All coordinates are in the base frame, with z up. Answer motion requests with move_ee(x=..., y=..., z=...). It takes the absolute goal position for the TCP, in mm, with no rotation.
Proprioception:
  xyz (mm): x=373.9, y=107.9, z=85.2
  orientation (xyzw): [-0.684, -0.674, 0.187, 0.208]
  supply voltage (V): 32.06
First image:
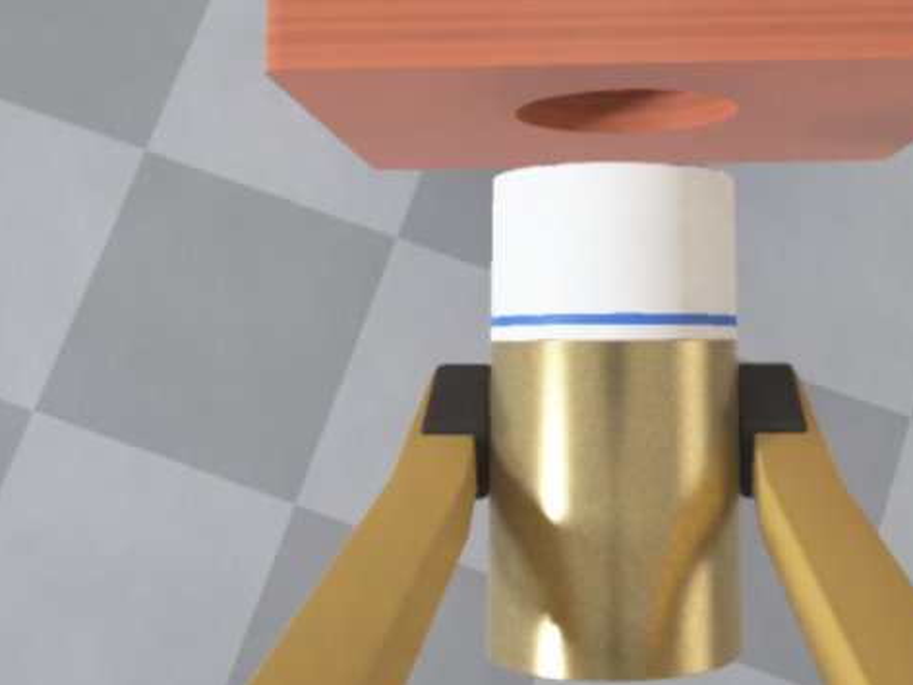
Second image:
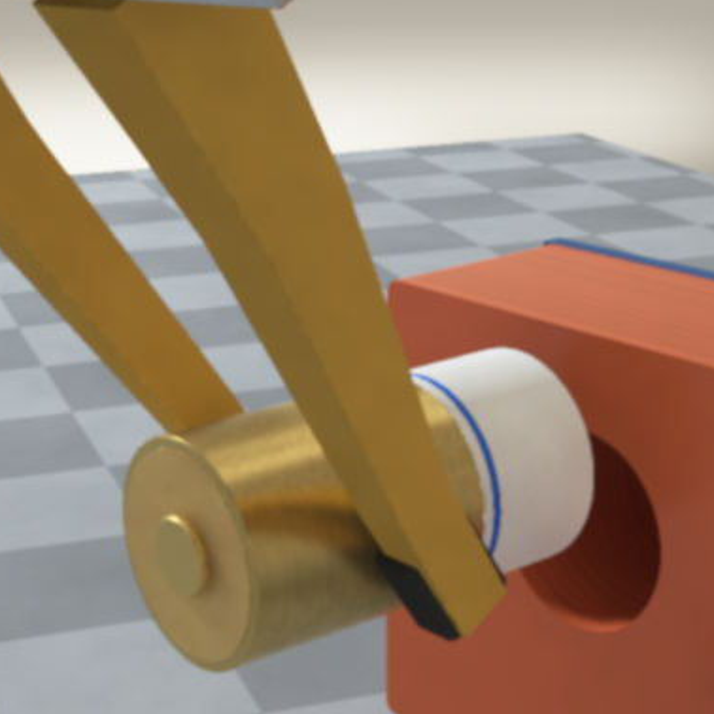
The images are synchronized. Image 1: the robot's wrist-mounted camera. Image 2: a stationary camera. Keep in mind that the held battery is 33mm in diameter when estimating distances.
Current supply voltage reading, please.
32.06 V
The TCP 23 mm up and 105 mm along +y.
move_ee(x=373.9, y=212.9, z=108.2)
